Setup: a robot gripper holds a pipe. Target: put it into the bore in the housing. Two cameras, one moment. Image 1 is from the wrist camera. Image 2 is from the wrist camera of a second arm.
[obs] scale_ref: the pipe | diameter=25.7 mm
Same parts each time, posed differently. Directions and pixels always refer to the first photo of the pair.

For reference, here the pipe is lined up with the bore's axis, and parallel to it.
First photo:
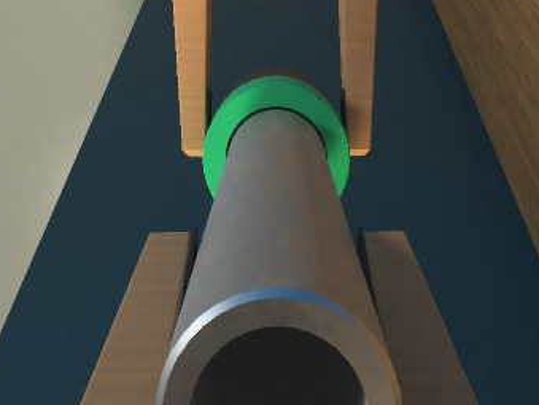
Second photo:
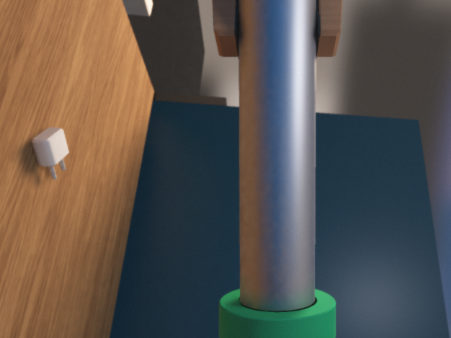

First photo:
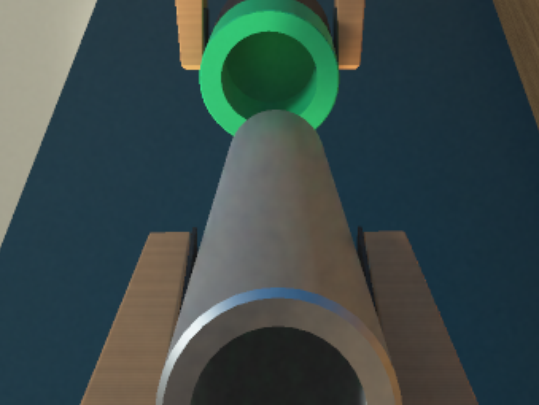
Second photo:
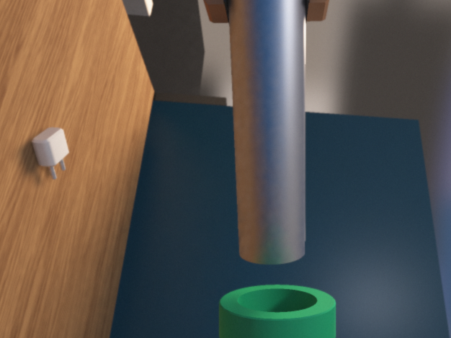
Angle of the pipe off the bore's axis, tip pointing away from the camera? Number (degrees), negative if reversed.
+11
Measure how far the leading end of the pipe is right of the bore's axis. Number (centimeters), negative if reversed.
+0.31
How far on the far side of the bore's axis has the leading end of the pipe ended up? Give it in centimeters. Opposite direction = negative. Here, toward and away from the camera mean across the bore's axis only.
+1.77
